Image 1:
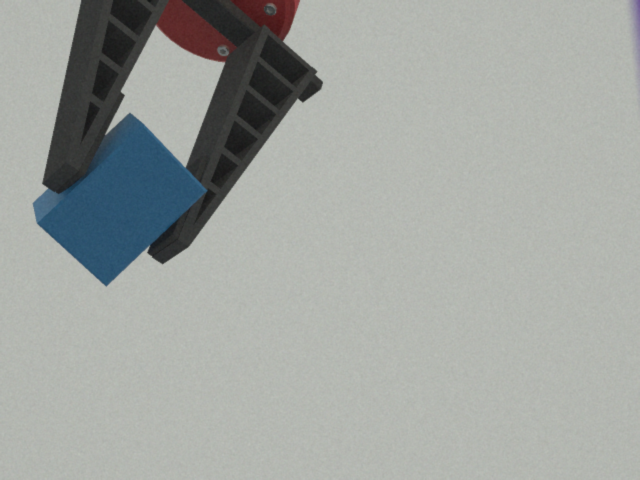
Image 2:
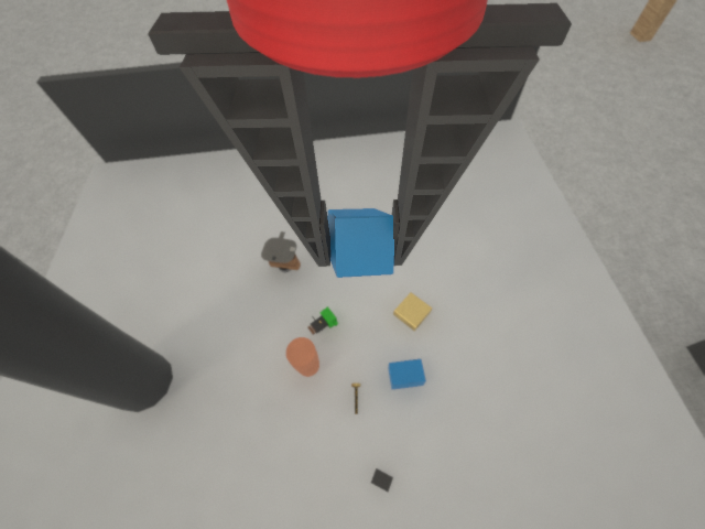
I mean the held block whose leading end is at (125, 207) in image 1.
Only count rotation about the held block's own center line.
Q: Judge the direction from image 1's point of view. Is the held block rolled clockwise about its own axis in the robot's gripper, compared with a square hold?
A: Yes
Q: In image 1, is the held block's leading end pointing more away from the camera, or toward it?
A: Toward
